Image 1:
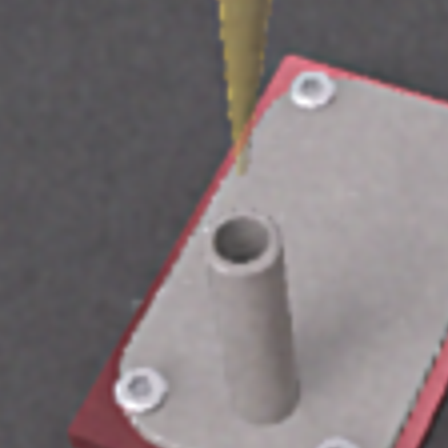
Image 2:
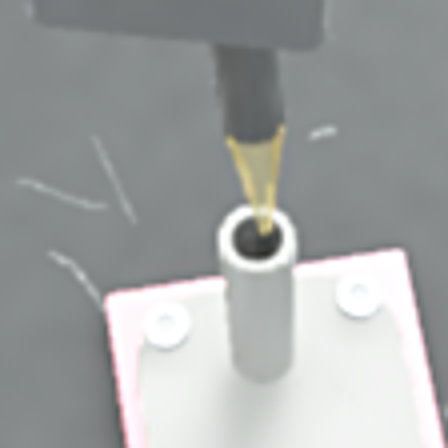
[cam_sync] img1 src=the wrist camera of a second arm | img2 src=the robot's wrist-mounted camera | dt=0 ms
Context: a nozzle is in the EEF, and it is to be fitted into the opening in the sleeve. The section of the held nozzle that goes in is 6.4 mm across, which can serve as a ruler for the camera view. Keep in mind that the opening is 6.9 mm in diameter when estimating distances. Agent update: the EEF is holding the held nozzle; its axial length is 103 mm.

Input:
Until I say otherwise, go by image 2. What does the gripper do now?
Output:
Swing the nozzle's tail end 8 deg further from the camera, pivoting on its tip. Move the nozzle 1.1 mm to the left and 3.2 mm further from the camera. Then slide it straight in.
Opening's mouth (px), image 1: (241, 240)
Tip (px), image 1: (242, 172)
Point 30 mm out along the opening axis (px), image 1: (217, 74)
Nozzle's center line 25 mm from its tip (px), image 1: (244, 11)
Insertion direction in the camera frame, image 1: [0.01, 0.62, 0.78]
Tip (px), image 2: (265, 228)
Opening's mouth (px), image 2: (257, 238)
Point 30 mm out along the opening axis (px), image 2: (250, 110)
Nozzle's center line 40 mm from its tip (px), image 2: (249, 85)
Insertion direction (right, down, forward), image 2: [0.00, 0.33, 0.94]
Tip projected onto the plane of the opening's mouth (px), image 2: (266, 261)
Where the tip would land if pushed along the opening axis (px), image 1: (248, 217)
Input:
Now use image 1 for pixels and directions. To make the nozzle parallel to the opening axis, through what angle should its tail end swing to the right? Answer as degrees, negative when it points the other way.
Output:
-6
